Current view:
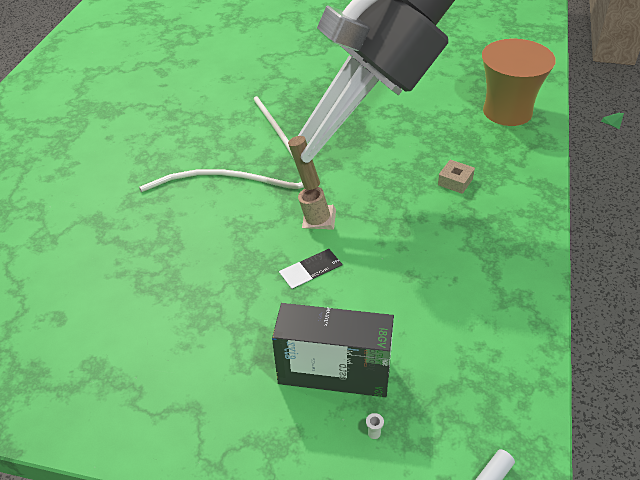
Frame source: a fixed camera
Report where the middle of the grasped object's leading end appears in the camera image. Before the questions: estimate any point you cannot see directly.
(311, 184)

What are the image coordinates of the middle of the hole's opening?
(310, 194)

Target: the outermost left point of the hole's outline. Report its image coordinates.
(302, 197)

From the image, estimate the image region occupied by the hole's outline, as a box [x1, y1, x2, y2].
[301, 188, 319, 200]

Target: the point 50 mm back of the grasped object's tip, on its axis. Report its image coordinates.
(297, 143)

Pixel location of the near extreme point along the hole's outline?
(312, 200)

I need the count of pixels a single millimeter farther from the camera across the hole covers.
0.6

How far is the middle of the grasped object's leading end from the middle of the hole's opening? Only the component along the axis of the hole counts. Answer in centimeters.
0.52 cm

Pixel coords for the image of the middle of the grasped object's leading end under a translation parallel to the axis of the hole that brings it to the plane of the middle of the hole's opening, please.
(313, 188)

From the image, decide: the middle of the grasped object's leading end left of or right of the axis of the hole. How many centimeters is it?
Right, 0.44 cm

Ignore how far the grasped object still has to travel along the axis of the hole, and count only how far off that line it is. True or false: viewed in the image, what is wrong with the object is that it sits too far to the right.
True

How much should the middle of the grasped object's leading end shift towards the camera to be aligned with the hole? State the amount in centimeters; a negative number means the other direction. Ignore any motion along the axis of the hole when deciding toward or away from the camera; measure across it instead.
0.84

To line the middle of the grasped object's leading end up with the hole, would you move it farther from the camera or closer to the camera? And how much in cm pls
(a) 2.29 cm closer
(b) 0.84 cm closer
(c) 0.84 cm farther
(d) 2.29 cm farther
b

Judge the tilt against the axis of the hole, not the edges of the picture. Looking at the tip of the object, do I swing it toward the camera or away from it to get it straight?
Away

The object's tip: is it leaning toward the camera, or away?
toward

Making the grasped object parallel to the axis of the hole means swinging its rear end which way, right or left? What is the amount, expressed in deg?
Right, 1°
